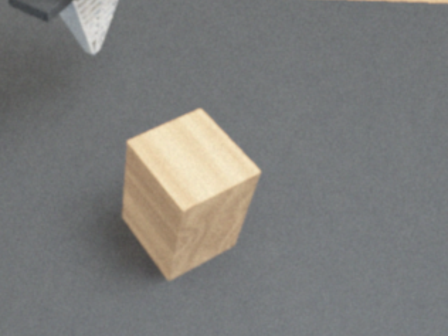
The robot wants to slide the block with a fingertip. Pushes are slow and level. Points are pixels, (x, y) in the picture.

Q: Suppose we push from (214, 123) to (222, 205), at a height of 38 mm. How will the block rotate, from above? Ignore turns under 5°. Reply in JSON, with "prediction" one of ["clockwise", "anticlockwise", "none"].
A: {"prediction": "clockwise"}
